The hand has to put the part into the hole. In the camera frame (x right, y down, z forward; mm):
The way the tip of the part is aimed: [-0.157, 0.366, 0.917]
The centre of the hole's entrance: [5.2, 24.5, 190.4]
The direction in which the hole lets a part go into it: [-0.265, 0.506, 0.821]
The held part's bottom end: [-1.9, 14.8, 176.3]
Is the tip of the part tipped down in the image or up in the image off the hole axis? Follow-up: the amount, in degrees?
up, 10°
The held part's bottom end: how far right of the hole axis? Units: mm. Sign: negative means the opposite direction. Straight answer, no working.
-11.4
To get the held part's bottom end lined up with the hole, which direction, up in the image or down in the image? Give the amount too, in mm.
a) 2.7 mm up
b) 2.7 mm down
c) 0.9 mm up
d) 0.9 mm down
d
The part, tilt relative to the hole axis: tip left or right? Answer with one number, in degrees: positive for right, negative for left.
6
